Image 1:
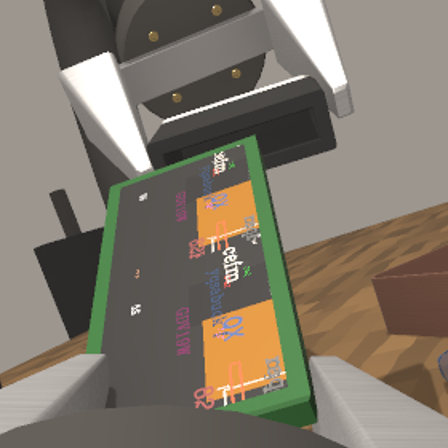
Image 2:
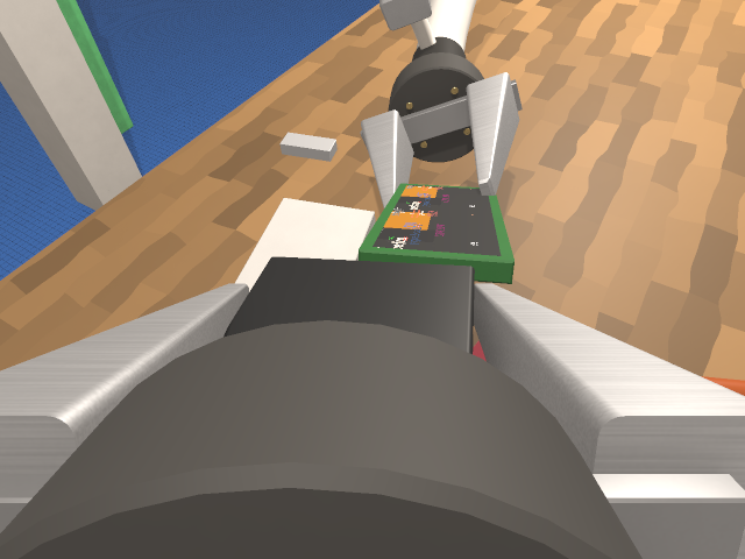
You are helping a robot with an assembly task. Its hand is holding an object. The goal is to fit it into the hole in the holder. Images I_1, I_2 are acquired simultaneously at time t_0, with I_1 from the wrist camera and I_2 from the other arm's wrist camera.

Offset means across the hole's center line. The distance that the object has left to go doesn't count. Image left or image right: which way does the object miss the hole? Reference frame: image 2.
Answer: Image right

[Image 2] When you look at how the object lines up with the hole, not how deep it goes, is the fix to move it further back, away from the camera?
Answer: Yes

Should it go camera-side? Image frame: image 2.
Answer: No.

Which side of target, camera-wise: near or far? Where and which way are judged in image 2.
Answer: Near.

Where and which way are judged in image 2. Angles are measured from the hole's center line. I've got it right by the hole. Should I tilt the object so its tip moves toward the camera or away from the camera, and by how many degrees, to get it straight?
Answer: Tip away from the camera, 14°
